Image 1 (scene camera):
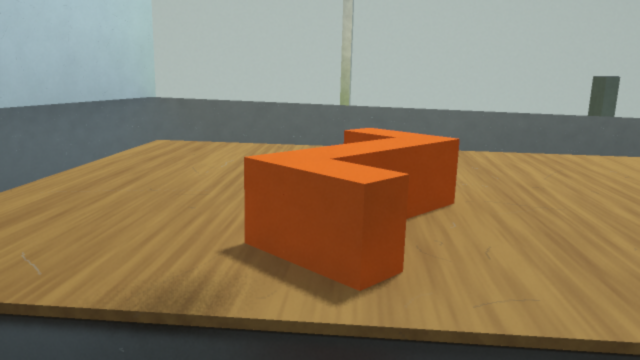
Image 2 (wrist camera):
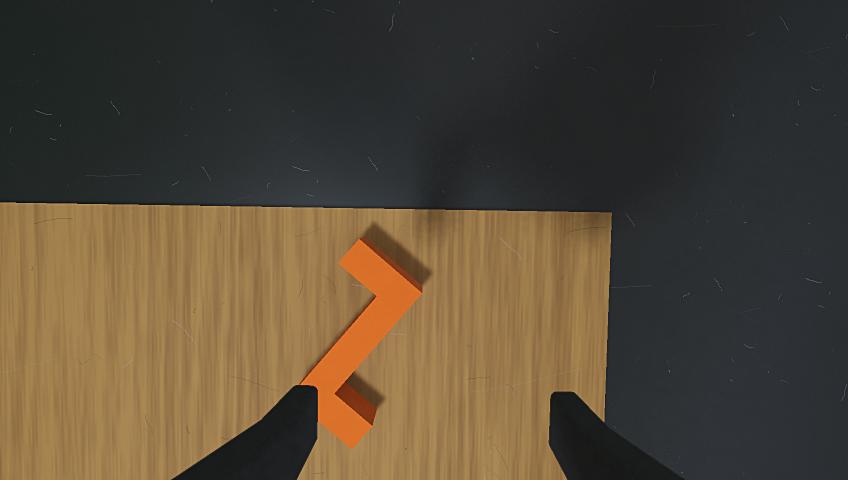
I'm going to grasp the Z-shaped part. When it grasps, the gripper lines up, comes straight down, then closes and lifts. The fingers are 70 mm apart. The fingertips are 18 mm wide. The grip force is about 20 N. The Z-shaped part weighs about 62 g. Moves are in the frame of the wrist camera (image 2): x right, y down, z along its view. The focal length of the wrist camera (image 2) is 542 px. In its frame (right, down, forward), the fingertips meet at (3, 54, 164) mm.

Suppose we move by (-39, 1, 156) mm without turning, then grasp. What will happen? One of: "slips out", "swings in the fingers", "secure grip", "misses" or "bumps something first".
secure grip
